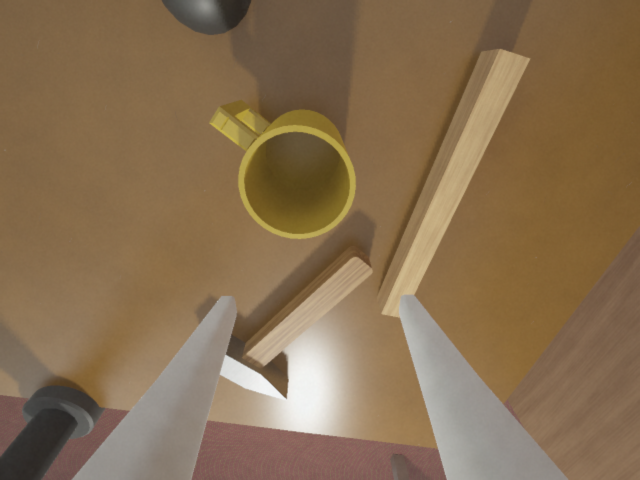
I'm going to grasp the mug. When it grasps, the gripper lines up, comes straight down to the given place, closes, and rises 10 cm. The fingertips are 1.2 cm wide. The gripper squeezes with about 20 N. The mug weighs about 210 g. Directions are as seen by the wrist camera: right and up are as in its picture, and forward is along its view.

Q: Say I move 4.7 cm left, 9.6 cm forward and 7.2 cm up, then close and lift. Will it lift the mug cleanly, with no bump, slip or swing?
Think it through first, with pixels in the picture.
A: Open fingertips: [207, 180] and [303, 180]
Their height above the table: 5.8 cm
Way in: clear.
The fingers overlap it by 3.8 cm from their tips.
Width at the pads: 0.7 cm
Once gripped, the pads press on it about 10° from head-on.
Weight: about 210 g
Center of mass: [294, 159], 3.1 cm horizontally from the middle of where it's gripped
The pads can hold that.
Answer: Yes.

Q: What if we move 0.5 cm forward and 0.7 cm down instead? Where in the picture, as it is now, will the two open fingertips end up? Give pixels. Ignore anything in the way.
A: [238, 319] and [397, 317]

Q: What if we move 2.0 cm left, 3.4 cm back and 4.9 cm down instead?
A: [144, 478] and [364, 475]

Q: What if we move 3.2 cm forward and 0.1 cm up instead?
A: [252, 289] and [384, 288]

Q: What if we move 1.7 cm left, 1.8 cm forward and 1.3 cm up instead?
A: [211, 269] and [355, 268]

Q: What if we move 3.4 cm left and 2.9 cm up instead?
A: [156, 237] and [320, 236]

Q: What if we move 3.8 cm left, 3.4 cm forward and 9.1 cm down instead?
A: [182, 460] and [313, 459]

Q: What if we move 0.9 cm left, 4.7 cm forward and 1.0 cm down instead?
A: [241, 305] and [363, 304]
